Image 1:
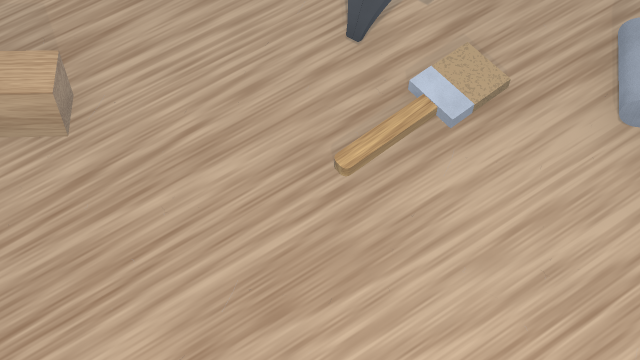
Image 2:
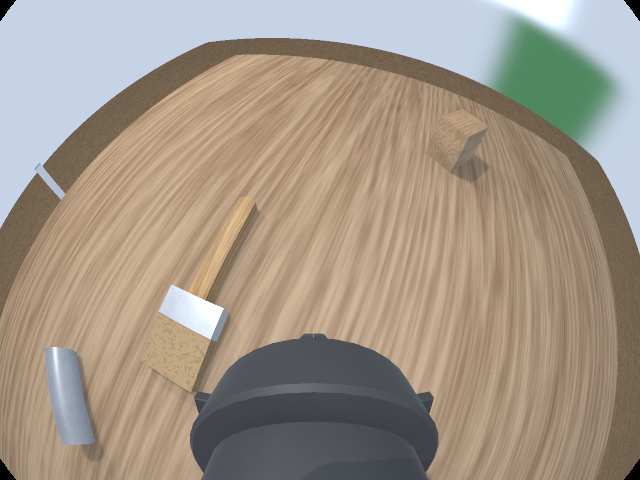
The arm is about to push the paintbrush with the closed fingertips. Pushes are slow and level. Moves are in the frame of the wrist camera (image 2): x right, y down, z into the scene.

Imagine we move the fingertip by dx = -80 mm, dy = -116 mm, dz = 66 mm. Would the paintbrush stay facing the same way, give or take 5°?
No

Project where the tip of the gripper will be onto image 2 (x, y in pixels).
(236, 193)

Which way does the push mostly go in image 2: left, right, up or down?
up

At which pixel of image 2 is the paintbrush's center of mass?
(197, 302)
